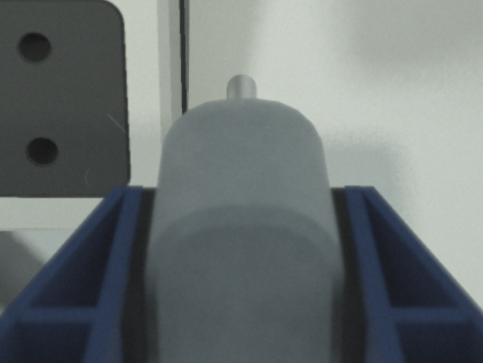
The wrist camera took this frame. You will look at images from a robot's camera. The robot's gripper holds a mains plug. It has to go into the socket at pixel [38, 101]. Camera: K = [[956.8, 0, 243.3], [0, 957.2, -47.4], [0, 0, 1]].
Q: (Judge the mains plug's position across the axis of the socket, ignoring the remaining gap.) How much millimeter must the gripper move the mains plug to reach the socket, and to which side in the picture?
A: 32.5 mm to the left

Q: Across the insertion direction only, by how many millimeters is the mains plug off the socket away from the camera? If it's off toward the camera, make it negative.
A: -7.9 mm

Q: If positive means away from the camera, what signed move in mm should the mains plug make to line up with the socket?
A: +7.9 mm

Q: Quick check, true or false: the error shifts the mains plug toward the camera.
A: True
